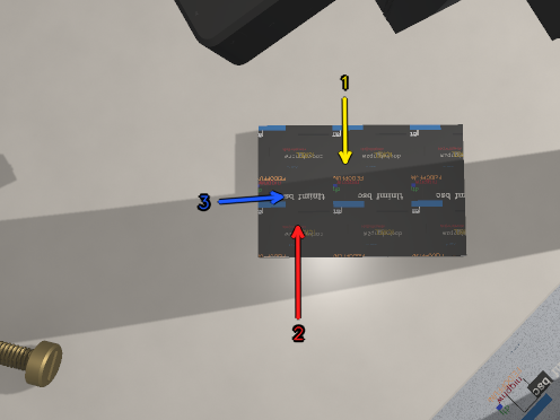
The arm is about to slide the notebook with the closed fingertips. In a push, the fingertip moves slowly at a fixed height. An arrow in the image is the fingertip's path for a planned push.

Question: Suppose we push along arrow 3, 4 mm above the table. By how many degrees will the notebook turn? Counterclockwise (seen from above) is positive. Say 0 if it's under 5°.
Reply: 0
